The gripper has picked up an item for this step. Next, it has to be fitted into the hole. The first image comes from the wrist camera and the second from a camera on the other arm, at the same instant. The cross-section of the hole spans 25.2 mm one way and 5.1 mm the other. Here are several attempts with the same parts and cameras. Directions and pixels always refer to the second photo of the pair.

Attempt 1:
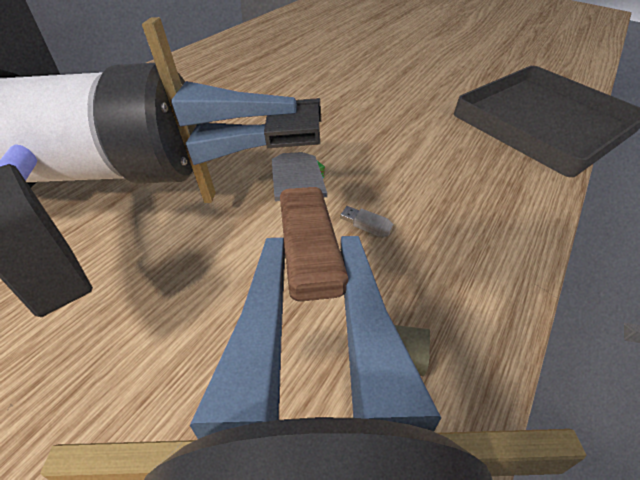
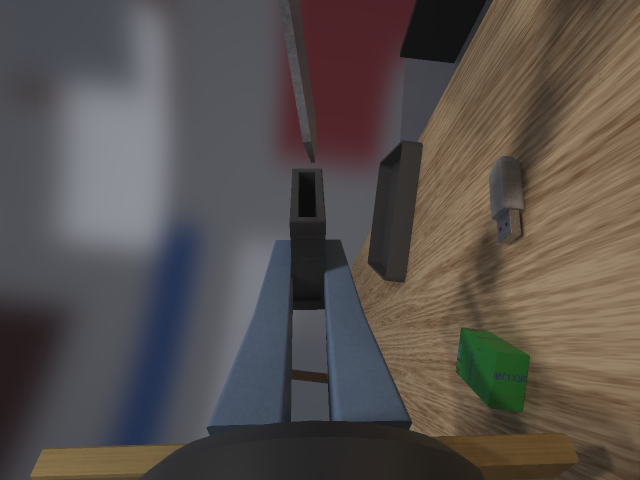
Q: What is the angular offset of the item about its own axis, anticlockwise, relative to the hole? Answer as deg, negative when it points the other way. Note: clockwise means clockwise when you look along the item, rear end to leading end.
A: -4
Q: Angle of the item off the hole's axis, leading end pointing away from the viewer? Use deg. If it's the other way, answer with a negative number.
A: -7
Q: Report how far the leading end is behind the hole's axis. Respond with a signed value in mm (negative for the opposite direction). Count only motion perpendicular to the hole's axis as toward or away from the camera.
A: 0.1
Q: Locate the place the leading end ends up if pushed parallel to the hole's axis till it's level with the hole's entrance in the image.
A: (314, 192)
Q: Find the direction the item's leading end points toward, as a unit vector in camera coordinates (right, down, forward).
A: [0.14, 0.83, 0.54]

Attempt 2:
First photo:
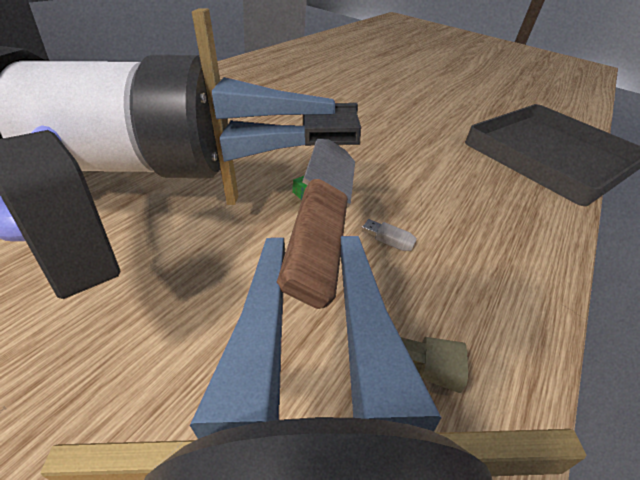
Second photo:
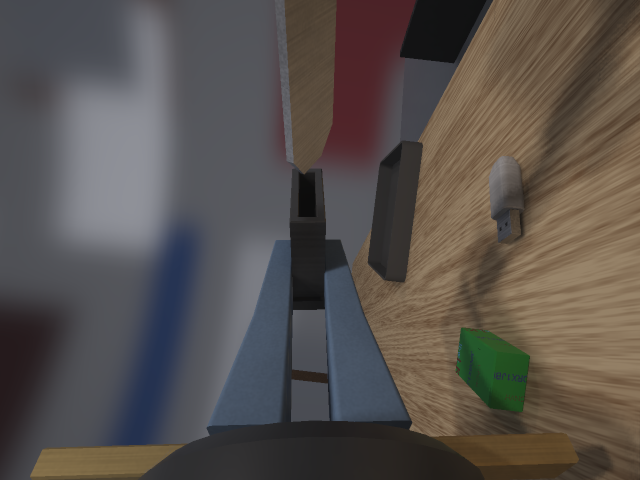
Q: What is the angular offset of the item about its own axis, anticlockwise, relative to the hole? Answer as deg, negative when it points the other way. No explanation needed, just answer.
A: -30
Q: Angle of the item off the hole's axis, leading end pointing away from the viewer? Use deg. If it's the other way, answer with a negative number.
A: 9
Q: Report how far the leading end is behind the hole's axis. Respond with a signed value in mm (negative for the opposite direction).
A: 1.7
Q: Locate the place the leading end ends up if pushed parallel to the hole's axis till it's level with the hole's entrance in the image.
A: (311, 189)
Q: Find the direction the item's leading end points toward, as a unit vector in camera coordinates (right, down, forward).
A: [0.00, 0.67, 0.74]

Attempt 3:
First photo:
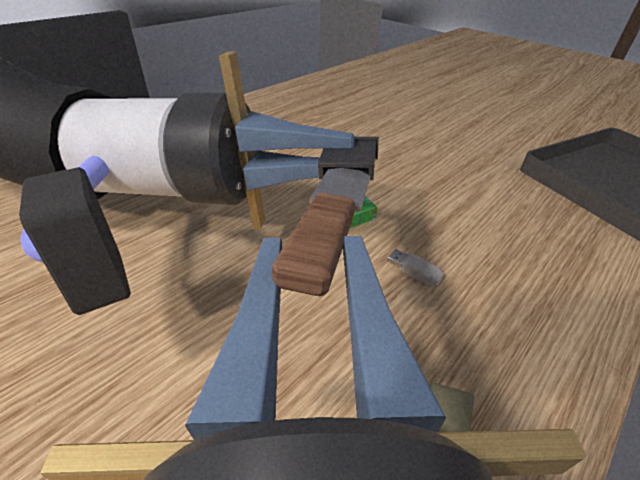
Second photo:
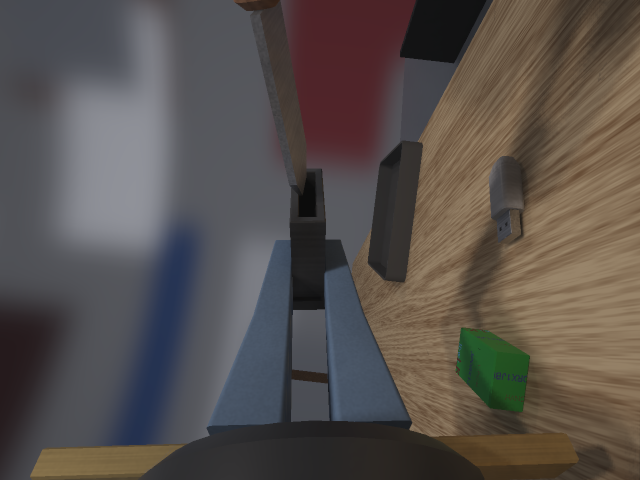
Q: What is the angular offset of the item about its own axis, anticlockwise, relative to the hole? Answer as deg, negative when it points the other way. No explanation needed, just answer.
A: -7
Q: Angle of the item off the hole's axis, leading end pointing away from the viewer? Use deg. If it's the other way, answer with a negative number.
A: 3
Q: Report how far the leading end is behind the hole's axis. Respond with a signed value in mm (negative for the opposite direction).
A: 3.0
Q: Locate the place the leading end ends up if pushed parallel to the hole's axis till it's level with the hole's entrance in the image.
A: (303, 187)
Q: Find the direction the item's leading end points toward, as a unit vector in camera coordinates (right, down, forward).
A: [0.14, 0.73, 0.67]
